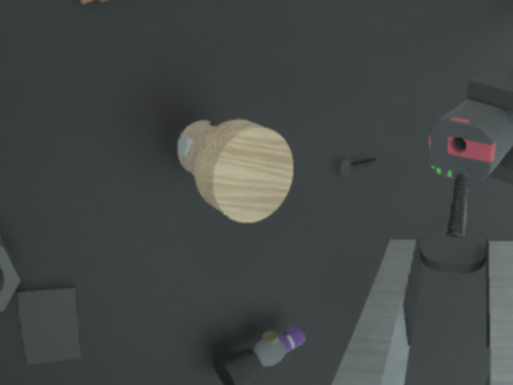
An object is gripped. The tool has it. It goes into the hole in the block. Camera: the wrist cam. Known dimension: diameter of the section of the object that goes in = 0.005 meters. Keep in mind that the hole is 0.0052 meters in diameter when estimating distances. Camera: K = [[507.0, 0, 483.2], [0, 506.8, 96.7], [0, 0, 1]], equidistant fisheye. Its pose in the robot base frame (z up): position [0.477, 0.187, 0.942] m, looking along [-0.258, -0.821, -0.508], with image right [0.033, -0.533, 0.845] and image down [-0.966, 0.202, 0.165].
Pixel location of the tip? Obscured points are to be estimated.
(463, 179)
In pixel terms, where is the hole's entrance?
(458, 145)
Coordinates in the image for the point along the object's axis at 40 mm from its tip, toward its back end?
(452, 260)
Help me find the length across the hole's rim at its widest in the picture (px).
17 px
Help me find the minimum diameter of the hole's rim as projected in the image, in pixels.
15 px
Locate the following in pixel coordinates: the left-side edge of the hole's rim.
(450, 144)
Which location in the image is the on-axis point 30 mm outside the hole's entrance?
(416, 182)
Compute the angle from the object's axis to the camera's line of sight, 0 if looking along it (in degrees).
29 degrees
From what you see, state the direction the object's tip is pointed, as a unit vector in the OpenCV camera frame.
[0.03, -0.33, 0.94]
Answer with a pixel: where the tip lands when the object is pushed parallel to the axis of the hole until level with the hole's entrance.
(467, 174)
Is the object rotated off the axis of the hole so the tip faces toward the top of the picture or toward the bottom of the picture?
up
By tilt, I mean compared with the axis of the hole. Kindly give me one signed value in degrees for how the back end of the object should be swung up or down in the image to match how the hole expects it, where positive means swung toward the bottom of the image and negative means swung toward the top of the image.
-5°
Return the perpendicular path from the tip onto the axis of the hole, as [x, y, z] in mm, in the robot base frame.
[9.3, 0.8, -3.3]
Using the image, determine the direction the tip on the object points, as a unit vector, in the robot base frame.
[0.08, -0.86, -0.51]
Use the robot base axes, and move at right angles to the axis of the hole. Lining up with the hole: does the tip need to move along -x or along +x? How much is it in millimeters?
+x, 9.3 mm
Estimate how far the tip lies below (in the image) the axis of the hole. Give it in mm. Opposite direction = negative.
9.4
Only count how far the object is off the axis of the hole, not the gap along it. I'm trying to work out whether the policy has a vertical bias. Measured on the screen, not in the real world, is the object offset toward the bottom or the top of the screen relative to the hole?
Bottom
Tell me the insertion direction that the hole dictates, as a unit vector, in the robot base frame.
[0.00, -0.97, -0.24]
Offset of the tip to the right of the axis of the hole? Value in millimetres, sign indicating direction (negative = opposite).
3.1
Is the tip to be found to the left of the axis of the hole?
no
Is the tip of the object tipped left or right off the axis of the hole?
left
